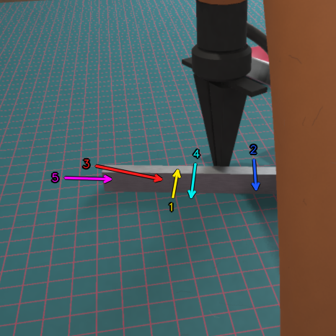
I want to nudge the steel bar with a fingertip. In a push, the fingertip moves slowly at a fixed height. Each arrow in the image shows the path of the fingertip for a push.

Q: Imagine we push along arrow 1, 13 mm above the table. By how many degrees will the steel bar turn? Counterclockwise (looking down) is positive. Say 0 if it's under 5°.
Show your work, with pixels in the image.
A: The push goes from [172, 197] to [177, 170].
In the image, it goes mostly up.
The center of mass is at [197, 179].
The push's line passes left of the center of mass.
Pushing up, left of the center of mass, turns it clockwise.
Answer: -20
